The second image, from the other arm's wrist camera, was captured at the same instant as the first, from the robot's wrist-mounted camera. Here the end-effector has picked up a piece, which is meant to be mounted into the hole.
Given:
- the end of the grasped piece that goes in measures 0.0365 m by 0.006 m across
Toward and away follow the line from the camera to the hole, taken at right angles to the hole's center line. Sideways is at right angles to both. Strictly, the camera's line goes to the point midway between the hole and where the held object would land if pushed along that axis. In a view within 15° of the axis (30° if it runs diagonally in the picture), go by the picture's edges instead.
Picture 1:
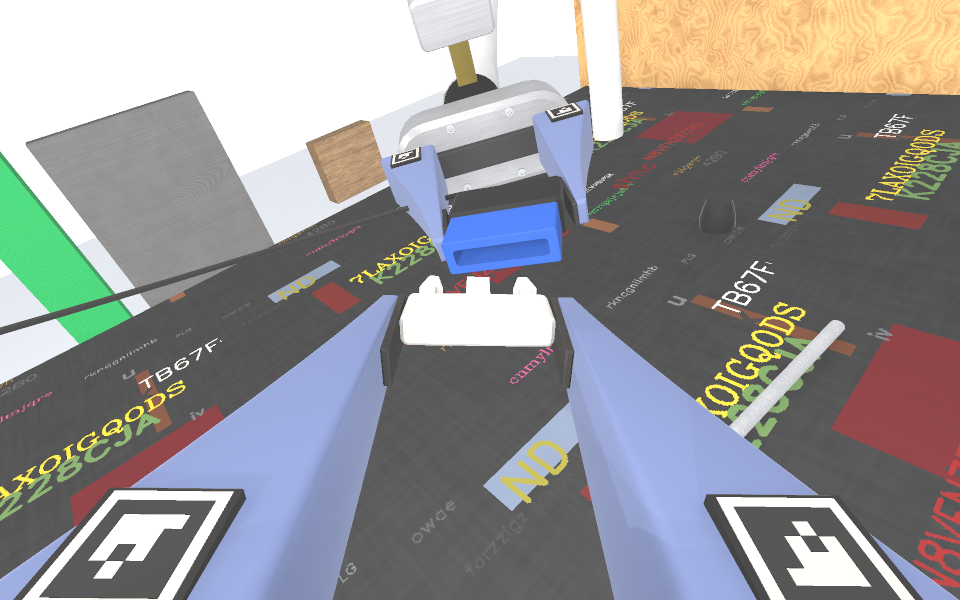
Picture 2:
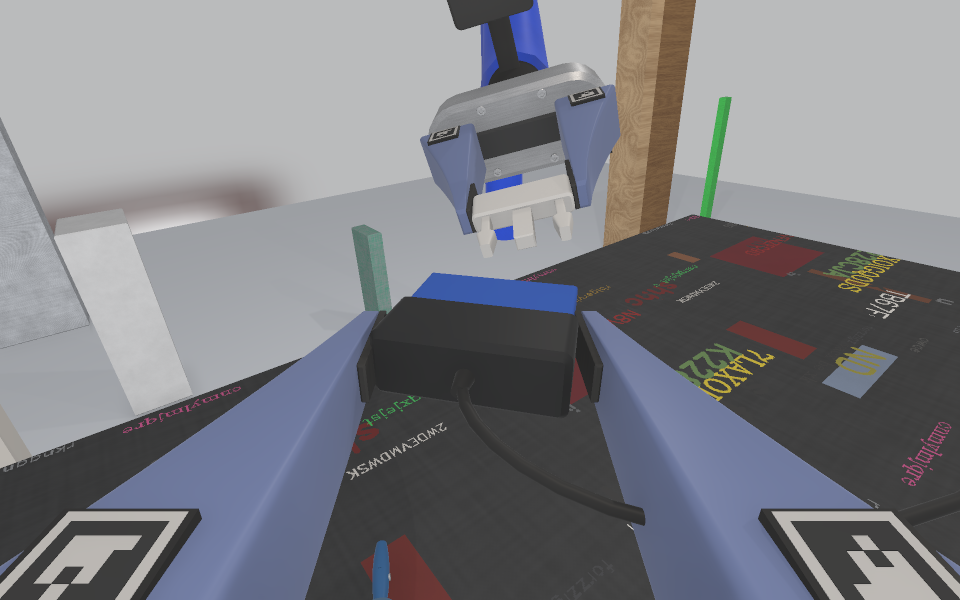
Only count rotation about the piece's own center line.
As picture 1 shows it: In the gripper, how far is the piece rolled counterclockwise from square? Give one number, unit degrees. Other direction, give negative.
0
